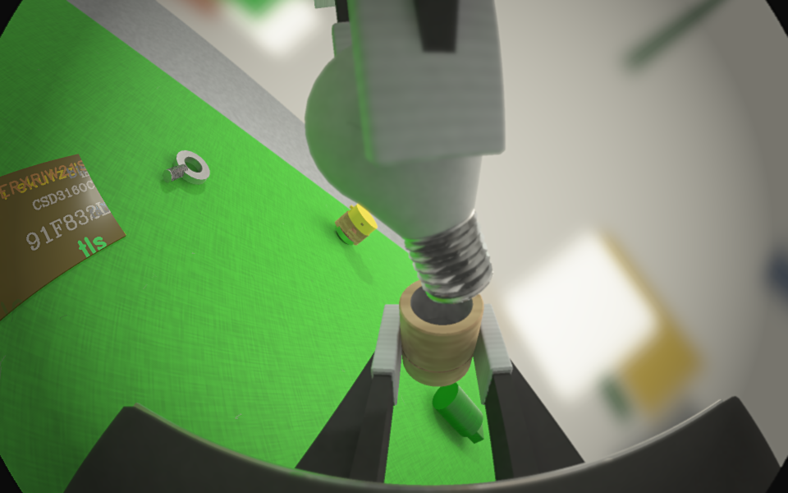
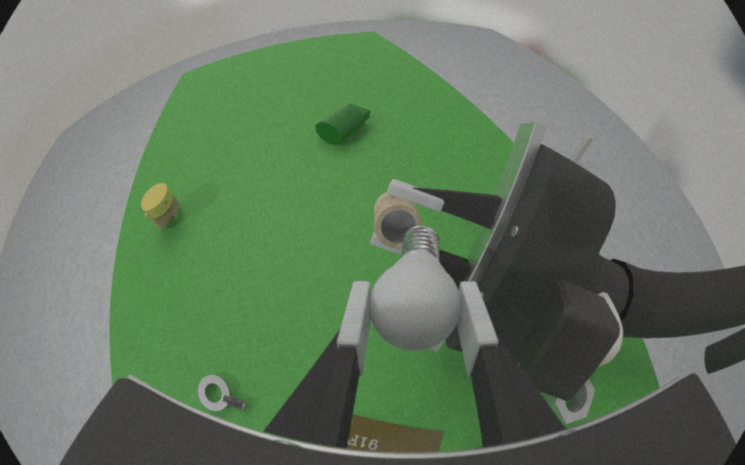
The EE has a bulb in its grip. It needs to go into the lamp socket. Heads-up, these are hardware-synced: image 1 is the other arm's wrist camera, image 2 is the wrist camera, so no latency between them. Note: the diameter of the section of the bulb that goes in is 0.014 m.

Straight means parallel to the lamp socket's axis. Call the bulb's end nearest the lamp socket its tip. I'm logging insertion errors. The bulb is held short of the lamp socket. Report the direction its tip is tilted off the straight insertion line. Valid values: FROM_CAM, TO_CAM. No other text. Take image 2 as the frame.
TO_CAM
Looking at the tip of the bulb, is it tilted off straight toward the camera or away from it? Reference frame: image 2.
Toward
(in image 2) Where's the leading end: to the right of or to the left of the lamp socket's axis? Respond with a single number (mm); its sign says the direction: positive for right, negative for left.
7
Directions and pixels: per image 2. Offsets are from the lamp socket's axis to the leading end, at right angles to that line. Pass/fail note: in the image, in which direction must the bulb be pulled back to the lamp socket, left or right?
Left
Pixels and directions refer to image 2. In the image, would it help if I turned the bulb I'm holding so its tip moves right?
No
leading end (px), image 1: (459, 281)
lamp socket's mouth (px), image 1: (441, 301)
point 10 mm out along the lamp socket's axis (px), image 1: (443, 268)
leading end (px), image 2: (421, 238)
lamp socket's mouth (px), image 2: (398, 227)
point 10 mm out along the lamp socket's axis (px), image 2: (400, 236)
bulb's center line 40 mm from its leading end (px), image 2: (411, 332)
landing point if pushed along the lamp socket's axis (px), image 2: (416, 226)
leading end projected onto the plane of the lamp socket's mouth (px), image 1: (453, 324)
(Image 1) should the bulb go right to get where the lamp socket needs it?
no
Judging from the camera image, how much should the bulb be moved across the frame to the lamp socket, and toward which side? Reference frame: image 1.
3 mm toward the left
